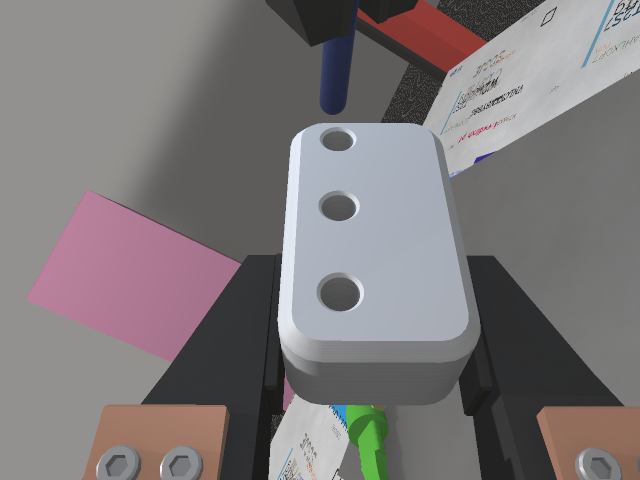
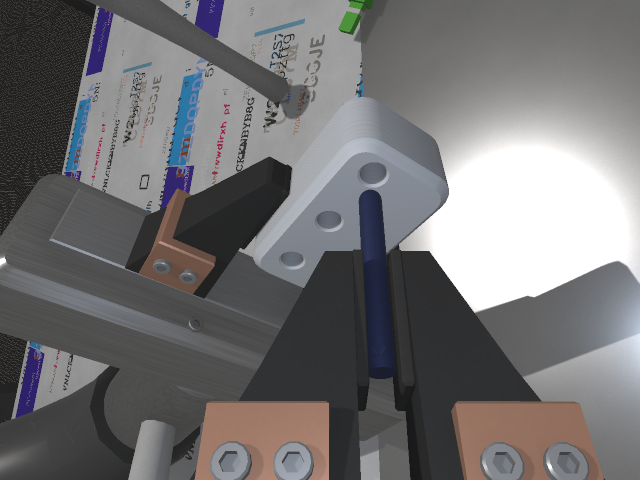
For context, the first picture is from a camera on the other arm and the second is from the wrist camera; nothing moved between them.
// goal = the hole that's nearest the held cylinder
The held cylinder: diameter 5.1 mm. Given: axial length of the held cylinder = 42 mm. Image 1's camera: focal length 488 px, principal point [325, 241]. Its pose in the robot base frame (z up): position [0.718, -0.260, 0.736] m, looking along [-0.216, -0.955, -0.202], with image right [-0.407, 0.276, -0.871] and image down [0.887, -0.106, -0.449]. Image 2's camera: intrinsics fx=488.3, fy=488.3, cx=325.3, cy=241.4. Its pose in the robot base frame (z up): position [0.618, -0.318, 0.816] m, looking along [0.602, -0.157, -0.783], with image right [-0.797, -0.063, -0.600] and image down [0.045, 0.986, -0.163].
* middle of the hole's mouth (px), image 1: [338, 138]
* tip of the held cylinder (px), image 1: [331, 111]
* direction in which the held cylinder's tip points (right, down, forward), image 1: [-0.06, 0.54, 0.84]
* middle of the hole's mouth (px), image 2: [373, 175]
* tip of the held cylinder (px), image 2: [369, 192]
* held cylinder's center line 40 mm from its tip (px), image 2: [380, 361]
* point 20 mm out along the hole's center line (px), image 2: [378, 236]
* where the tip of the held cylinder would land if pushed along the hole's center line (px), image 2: [368, 173]
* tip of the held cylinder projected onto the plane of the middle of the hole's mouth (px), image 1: [331, 139]
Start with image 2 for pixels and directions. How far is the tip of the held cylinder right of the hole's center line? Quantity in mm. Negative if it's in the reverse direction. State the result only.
-1.1
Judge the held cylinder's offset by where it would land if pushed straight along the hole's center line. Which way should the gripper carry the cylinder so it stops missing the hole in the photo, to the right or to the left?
It should carry it to the right.
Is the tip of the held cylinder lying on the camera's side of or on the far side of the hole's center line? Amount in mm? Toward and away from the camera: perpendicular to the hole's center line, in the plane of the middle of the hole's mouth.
camera's side, 0.6 mm
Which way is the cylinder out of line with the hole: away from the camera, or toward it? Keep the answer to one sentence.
It is out of line toward the camera.
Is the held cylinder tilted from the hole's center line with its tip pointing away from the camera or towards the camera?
towards
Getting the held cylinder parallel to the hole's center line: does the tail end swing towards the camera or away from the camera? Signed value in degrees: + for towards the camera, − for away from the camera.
+6
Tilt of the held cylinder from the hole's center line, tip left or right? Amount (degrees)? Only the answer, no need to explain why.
0°
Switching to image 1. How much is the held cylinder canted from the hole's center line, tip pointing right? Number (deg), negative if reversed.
-4
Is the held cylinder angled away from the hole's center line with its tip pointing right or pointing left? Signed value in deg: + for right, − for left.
-4
